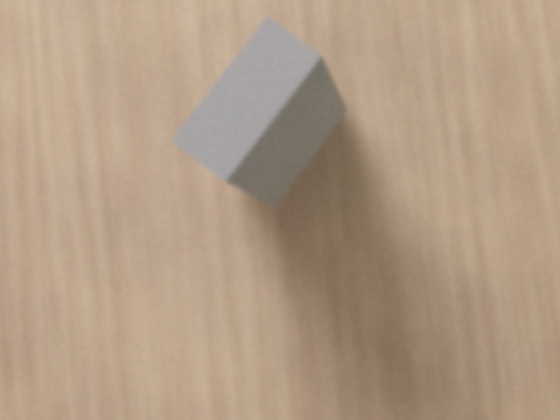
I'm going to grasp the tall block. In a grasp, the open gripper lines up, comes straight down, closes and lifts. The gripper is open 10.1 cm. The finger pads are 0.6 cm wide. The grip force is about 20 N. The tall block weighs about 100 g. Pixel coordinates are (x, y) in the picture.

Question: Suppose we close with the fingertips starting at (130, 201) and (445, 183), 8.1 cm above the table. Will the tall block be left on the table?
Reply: Yes.
